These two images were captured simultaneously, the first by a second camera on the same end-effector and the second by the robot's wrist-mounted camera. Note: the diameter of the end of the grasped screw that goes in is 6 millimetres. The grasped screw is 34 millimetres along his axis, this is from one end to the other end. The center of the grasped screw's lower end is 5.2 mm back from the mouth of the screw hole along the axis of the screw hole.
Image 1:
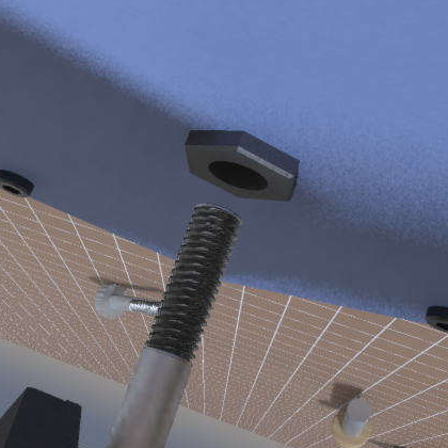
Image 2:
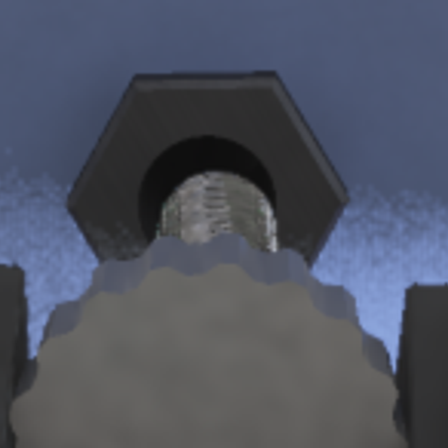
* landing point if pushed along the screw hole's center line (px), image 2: [218, 204]
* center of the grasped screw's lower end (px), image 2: [217, 229]
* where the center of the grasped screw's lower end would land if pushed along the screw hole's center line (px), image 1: [233, 173]
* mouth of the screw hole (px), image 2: [207, 205]
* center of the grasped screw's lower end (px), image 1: [219, 213]
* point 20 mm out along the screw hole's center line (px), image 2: [200, 312]
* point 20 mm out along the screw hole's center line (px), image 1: [180, 335]
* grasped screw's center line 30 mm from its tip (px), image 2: [208, 427]
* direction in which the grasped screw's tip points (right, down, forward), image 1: [0.35, -0.89, 0.28]
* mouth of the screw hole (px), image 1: [237, 176]
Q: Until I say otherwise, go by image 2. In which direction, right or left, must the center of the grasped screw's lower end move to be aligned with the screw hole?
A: left
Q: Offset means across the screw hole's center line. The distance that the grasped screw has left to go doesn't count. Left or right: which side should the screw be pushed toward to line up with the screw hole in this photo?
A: left
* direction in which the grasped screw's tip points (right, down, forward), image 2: [0.00, 0.00, 1.00]
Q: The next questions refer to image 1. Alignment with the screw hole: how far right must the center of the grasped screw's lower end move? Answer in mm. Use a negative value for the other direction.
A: 0.6
